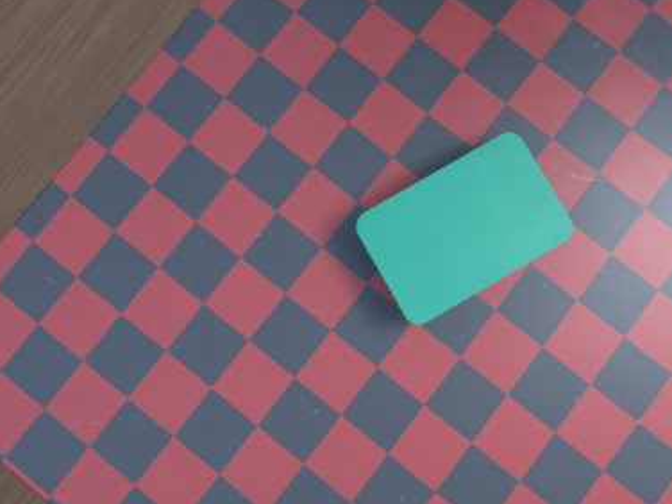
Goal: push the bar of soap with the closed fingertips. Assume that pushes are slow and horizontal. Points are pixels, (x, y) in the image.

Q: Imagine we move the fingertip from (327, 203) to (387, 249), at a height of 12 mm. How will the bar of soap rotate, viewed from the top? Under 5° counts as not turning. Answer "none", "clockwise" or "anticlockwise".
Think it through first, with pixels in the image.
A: In the image, it goes mostly right.
The center of mass is at (461, 228).
The push's line passes below the center of mass.
Pushing right, below the center of mass, turns it counterclockwise.
Answer: anticlockwise
